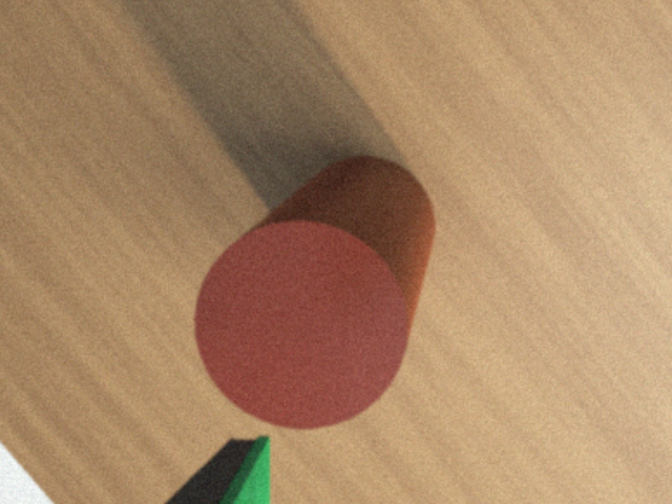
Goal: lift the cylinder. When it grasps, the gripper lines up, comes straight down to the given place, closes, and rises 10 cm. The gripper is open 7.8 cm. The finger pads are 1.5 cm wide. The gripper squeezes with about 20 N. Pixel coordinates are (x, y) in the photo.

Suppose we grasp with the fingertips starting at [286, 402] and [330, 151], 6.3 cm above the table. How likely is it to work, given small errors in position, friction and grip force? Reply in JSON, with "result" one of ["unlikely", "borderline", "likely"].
{"result": "likely"}
